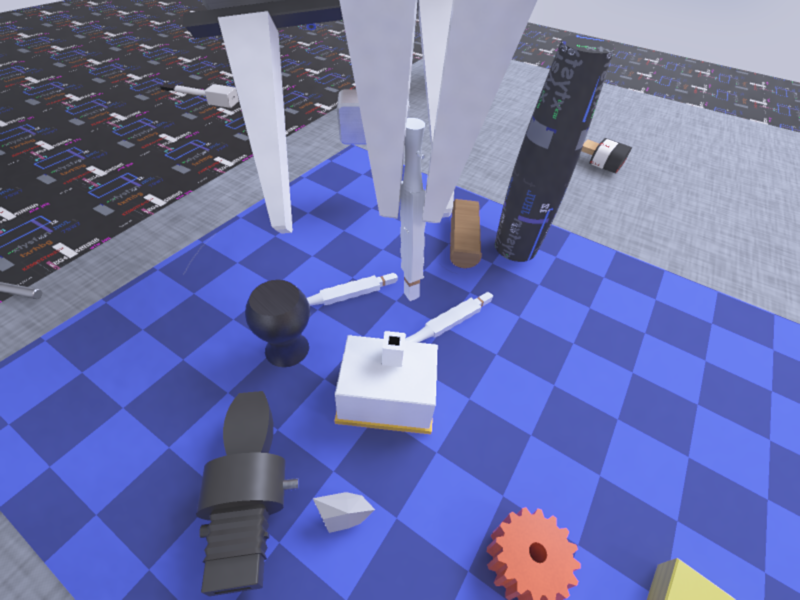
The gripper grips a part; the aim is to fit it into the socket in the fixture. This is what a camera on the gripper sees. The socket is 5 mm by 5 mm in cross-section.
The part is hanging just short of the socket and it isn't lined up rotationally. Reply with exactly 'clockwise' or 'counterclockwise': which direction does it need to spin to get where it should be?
clockwise

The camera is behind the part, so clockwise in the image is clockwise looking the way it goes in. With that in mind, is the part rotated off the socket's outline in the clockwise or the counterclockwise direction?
It's rotated off in the counterclockwise direction.

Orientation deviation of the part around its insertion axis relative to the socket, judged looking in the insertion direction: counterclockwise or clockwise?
counterclockwise

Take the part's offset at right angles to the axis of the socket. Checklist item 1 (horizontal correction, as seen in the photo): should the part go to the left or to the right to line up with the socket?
Left

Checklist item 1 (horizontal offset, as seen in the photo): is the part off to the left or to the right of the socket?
Right

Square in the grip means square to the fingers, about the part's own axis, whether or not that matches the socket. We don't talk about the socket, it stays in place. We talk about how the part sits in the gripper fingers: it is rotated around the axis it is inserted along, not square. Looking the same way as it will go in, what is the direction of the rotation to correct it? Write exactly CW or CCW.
CW

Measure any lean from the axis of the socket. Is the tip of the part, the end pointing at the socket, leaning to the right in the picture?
Yes

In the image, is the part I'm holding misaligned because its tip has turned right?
Yes
